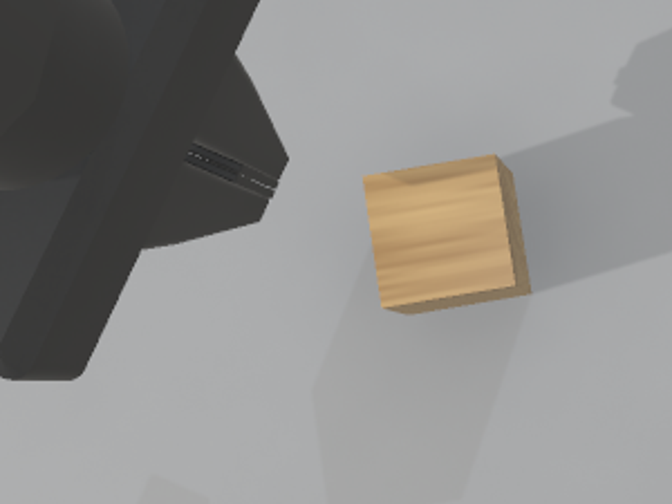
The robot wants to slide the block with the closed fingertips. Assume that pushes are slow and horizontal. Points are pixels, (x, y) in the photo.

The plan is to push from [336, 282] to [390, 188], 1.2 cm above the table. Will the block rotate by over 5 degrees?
Yes
